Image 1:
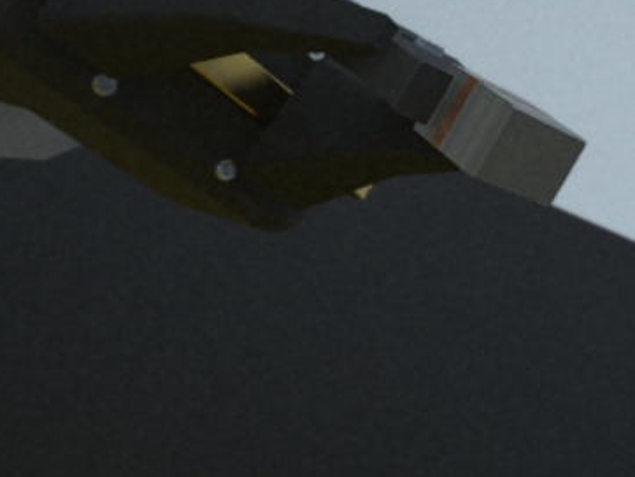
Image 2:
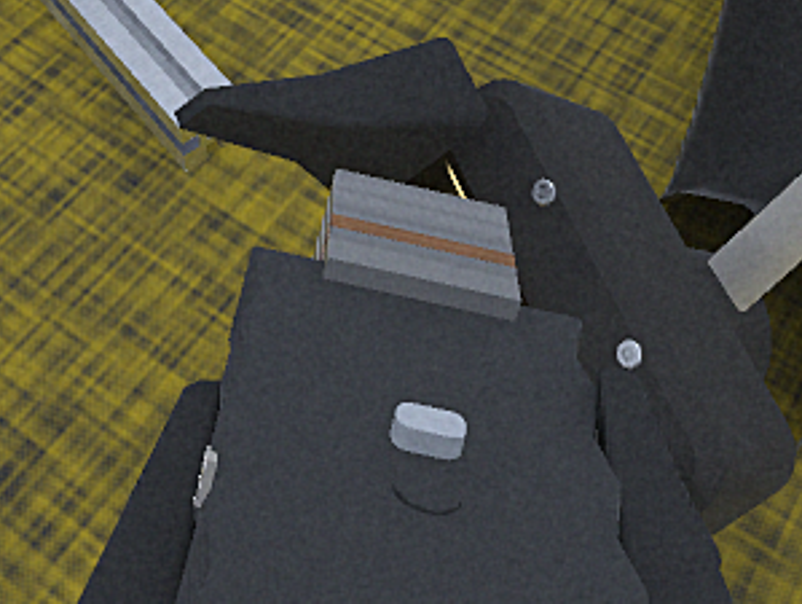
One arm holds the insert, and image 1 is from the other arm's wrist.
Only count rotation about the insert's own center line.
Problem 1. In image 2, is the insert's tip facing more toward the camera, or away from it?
Away
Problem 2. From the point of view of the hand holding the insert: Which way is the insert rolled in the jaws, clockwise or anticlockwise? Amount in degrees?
16° clockwise
